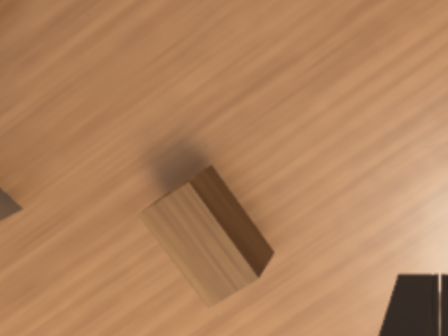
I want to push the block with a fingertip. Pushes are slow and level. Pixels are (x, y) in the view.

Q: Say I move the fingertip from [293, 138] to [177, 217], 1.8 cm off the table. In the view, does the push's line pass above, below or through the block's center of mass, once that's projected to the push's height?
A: Above it

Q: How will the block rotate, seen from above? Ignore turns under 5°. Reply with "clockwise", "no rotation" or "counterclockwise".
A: counterclockwise
